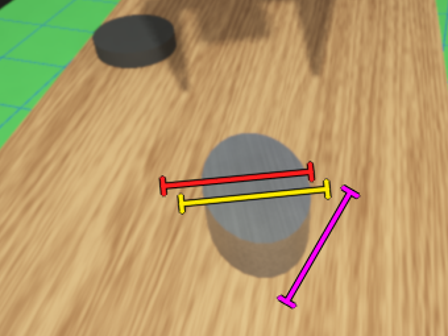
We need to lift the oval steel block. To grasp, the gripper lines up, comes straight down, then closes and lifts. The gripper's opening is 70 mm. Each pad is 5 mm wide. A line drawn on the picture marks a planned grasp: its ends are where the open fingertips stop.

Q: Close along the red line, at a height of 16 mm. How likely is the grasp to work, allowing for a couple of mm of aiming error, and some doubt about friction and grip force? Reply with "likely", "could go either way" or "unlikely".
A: likely
